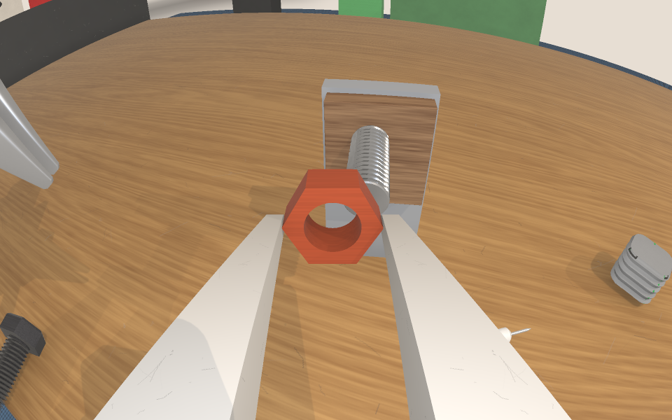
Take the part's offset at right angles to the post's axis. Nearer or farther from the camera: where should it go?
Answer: nearer
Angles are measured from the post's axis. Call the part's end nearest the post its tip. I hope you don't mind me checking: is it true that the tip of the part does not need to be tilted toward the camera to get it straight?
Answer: No
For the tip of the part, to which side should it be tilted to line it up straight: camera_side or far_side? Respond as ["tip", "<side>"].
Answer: ["tip", "camera_side"]
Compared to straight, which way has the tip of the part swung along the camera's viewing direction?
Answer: Away from the camera
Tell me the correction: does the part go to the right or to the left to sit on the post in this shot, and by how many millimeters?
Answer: To the right, 13.1 millimeters
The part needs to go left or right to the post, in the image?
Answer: Right
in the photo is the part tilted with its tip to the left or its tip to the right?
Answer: left
